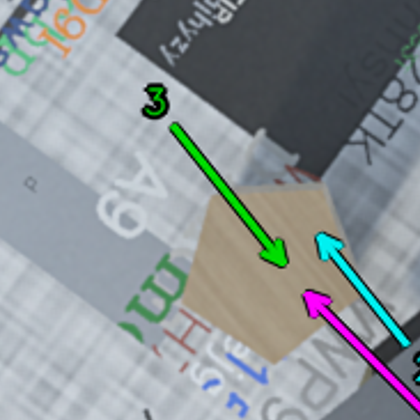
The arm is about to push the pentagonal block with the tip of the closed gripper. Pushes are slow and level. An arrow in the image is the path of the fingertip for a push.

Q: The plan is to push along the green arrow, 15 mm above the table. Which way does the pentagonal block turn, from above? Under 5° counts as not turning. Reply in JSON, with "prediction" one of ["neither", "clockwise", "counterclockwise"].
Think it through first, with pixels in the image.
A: The push goes from [174, 127] to [282, 262].
In the image, it goes mostly down.
The center of mass is at [277, 257].
The push's line passes through the center of mass.
Pushing down, through the center of mass, slides it with almost no turn.
Answer: {"prediction": "neither"}
